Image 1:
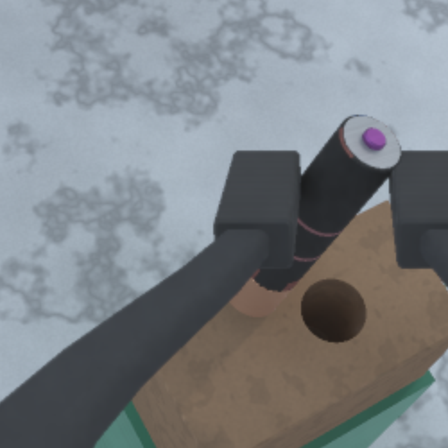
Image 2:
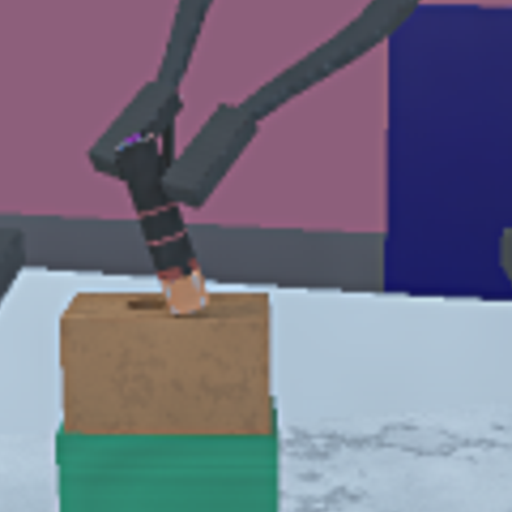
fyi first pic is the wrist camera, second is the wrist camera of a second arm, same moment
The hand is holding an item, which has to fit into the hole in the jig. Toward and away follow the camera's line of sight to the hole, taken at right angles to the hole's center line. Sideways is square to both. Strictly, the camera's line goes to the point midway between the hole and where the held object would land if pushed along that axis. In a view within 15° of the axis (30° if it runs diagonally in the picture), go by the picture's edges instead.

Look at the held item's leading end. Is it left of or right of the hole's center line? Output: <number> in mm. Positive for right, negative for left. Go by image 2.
11.2
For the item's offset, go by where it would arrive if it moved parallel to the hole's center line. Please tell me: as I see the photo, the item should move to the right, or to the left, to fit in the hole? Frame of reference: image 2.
To the left
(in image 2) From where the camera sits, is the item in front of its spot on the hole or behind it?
in front
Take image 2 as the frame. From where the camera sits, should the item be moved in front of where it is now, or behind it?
behind
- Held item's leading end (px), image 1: x=250, y=291
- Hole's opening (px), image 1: x=333, y=310
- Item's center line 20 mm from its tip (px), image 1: x=300, y=229
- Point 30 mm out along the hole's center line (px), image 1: x=377, y=241
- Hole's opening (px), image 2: x=147, y=304
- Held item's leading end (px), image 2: x=190, y=307
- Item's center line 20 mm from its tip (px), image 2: x=165, y=233
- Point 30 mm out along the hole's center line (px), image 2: x=145, y=190
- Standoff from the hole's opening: 1.6 mm
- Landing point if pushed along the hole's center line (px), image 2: x=190, y=314
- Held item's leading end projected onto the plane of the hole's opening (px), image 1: x=248, y=294
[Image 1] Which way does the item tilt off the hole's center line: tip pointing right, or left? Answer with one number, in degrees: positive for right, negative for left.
-9
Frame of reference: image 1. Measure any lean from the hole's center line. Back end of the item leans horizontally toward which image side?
Right
